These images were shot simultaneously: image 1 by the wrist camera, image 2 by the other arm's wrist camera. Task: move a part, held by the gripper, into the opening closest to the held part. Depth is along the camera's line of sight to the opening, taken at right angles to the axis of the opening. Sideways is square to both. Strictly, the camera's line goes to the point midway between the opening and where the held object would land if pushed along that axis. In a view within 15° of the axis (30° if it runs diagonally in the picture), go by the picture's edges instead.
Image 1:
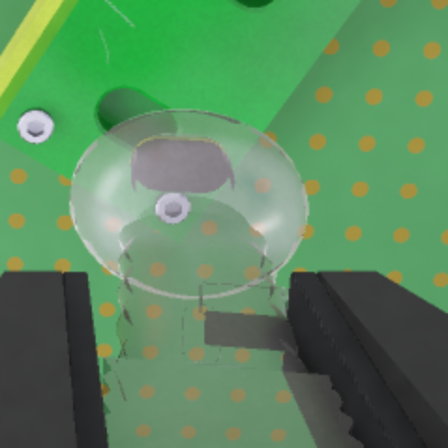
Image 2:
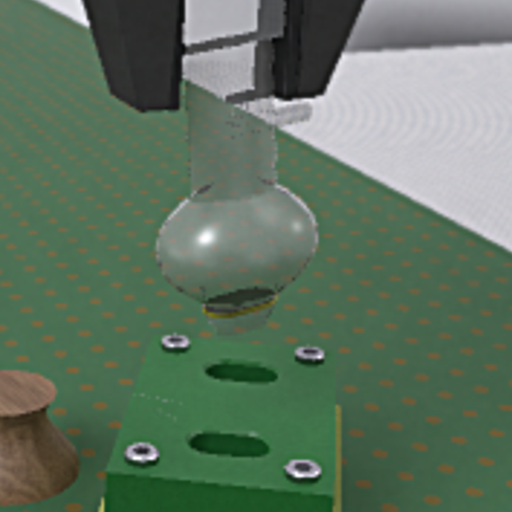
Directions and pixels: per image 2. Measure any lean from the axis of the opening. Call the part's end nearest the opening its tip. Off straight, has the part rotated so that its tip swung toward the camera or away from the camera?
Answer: Away from the camera
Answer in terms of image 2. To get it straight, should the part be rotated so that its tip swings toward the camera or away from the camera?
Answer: Toward the camera
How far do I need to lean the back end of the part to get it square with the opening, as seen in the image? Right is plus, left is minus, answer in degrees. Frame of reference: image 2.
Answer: 6°
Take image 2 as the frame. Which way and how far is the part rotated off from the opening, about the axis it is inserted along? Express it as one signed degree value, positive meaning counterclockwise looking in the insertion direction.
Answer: +32°
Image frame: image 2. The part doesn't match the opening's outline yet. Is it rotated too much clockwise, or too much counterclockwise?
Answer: It's rotated too much counterclockwise.
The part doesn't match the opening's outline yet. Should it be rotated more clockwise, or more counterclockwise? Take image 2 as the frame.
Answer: It should be rotated more clockwise.
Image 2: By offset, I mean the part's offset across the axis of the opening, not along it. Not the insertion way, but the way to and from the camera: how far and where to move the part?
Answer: 4.8 mm closer to the camera
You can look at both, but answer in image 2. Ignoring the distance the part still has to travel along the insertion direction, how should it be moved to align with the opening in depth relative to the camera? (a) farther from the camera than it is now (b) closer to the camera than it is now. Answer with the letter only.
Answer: b
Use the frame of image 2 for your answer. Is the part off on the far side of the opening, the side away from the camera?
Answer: Yes
